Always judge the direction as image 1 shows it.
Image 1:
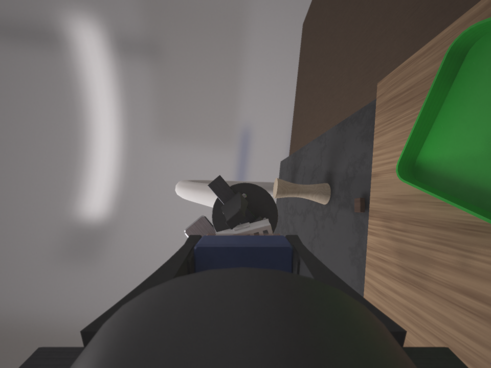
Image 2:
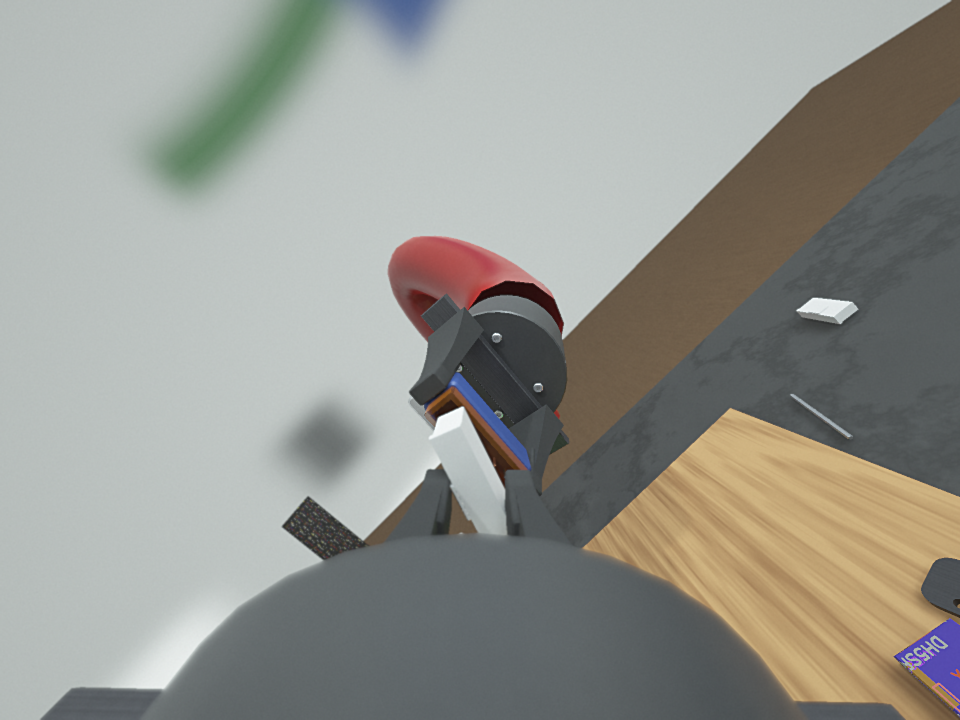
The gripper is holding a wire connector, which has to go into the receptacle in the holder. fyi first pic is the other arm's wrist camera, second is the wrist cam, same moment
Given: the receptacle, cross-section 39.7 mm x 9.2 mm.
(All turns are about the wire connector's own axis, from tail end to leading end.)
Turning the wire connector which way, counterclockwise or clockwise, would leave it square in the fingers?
counterclockwise
